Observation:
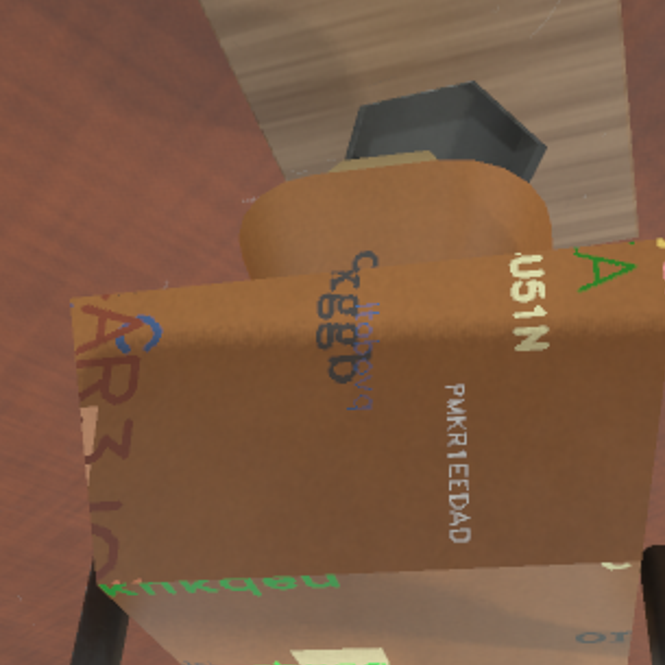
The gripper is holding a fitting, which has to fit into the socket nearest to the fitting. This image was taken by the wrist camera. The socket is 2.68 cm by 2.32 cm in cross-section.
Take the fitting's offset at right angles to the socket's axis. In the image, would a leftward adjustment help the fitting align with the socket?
No
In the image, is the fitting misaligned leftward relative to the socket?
Yes
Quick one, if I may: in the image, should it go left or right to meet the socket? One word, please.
right
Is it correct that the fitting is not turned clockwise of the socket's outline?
No
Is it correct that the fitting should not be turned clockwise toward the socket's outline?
Yes
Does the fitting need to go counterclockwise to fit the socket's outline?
Yes
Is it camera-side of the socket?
Yes.
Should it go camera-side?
No.
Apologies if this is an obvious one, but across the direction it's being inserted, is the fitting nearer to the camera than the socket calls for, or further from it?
nearer
